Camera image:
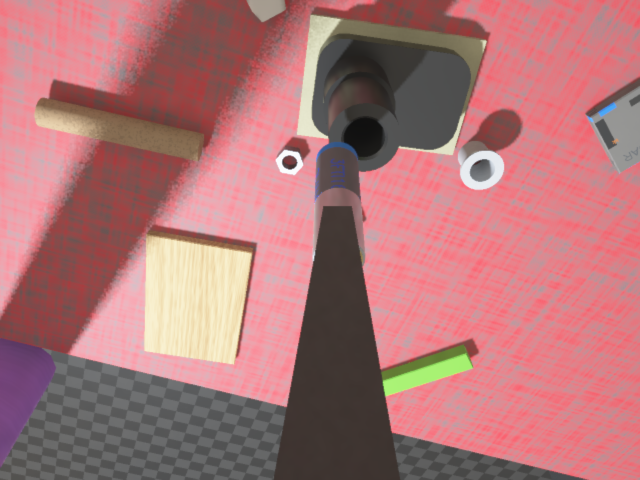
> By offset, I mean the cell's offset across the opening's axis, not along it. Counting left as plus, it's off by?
10.5 mm
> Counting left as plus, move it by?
-10.5 mm
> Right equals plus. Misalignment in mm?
-10.5 mm
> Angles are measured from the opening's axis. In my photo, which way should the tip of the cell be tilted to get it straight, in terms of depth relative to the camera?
Away from the camera
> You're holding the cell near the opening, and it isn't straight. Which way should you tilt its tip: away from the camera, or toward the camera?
away
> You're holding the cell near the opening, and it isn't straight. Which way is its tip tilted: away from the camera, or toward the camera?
toward
